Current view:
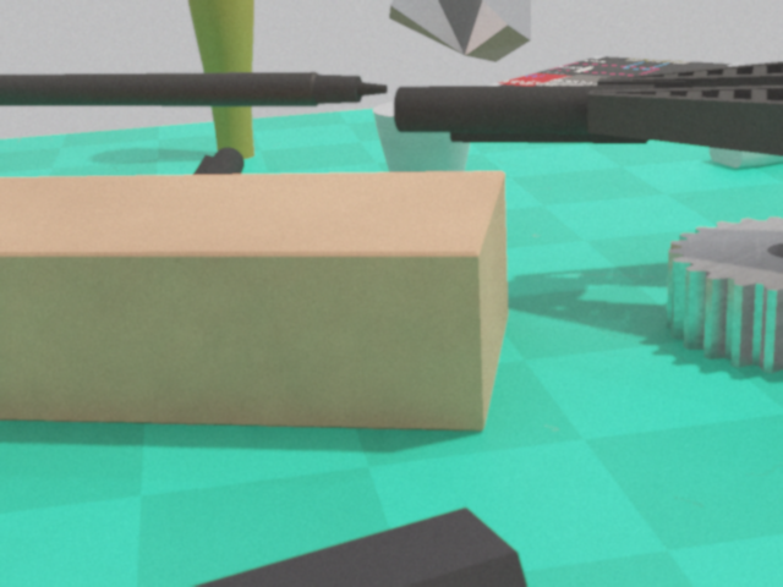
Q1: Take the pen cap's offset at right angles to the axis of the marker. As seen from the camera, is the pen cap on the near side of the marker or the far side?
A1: far
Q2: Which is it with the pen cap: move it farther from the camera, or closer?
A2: Move it closer to the camera, 4.9 mm.
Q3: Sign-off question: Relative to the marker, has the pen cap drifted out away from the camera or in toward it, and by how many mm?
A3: Out away from the camera, 4.9 mm
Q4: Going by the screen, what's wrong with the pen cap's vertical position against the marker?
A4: It's low
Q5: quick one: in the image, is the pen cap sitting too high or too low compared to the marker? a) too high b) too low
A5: b
